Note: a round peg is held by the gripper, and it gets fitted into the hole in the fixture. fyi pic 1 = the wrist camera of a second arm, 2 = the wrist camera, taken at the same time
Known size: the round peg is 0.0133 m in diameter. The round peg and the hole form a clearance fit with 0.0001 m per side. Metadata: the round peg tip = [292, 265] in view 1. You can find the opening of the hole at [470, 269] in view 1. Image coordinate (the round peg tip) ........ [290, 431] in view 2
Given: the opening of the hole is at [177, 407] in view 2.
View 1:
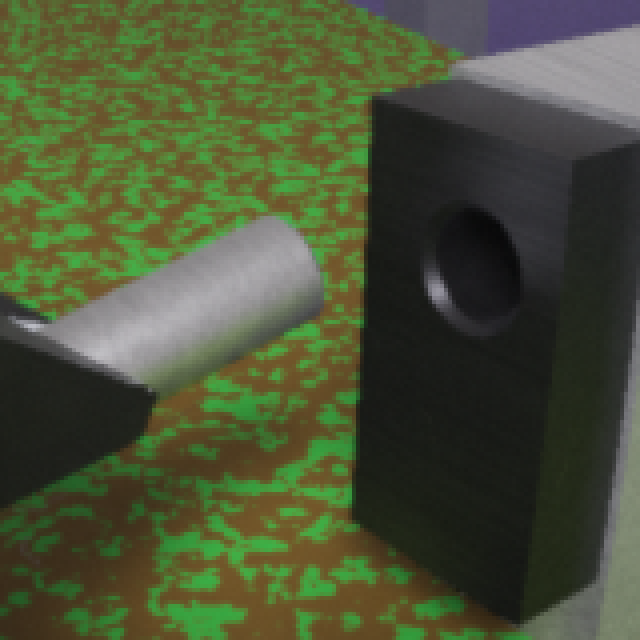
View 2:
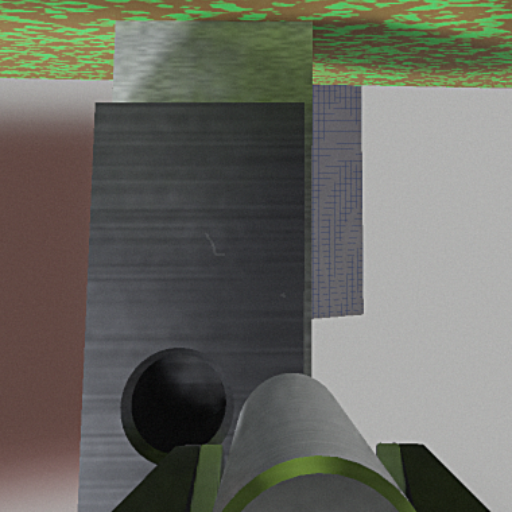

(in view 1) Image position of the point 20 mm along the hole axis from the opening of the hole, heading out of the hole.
[337, 313]
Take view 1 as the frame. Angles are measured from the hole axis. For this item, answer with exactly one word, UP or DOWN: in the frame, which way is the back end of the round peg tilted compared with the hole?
DOWN
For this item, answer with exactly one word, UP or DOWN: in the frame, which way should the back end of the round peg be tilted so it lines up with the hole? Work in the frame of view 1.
UP
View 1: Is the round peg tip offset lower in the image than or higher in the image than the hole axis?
higher
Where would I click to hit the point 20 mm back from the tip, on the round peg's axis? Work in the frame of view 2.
[296, 465]
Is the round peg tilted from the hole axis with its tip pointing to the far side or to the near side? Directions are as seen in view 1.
near side
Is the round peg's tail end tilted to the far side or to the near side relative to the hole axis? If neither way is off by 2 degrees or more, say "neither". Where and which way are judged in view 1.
far side
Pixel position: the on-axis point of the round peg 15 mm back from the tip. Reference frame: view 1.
[186, 321]
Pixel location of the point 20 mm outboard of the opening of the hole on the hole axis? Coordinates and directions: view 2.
[146, 475]
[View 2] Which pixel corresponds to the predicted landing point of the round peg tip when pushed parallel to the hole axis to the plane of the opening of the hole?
[292, 393]
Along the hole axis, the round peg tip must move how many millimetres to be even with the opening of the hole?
13 mm
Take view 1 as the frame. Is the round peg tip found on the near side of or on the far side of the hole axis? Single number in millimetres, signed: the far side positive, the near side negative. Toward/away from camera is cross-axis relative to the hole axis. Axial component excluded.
15
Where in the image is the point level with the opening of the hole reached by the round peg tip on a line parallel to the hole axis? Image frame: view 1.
[374, 241]
